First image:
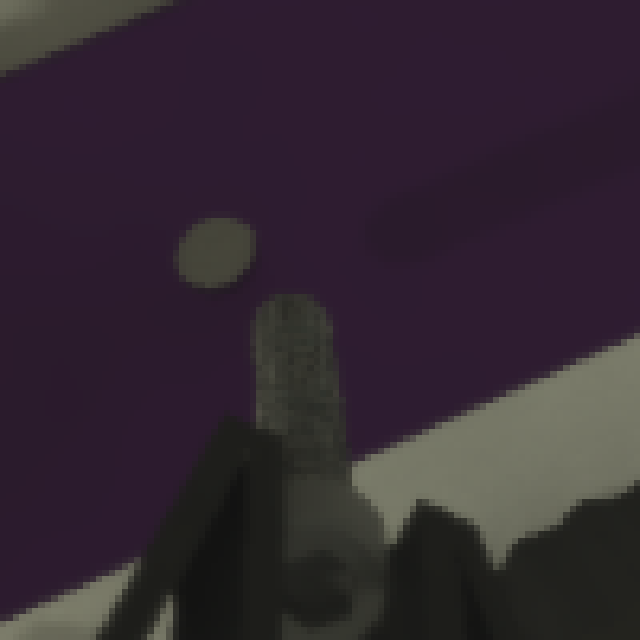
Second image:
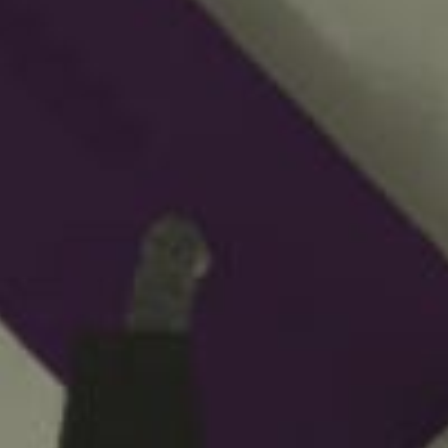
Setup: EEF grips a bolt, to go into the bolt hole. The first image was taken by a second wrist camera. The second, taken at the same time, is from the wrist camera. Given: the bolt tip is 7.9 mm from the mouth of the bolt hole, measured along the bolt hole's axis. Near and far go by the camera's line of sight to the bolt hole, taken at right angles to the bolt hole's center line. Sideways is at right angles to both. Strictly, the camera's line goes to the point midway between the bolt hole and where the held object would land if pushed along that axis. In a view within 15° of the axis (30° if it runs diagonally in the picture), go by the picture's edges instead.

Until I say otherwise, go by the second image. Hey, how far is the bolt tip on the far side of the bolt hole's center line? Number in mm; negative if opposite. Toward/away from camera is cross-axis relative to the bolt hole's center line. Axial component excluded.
-3.3

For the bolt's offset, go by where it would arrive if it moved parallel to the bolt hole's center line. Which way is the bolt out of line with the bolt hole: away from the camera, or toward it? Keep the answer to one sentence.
It is out of line toward the camera.

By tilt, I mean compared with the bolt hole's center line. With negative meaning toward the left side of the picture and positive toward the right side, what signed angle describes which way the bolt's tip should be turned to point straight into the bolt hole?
+6.9°

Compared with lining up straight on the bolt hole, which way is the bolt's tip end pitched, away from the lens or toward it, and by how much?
Toward the lens, 9.2°

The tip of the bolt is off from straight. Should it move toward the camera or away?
away
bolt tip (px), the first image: [291, 328]
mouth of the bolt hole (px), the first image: [218, 257]
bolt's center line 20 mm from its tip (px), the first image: [304, 456]
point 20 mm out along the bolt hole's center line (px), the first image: [289, 385]
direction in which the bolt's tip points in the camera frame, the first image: [-0.04, -0.21, 0.98]
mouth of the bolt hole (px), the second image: [179, 258]
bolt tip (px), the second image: [173, 241]
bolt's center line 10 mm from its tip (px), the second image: [163, 292]
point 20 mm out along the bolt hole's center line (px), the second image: [149, 317]
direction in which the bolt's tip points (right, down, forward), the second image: [0.11, -0.30, 0.95]
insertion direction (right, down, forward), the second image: [0.14, -0.11, 0.98]
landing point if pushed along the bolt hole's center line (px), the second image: [184, 221]
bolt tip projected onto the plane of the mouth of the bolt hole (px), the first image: [263, 280]
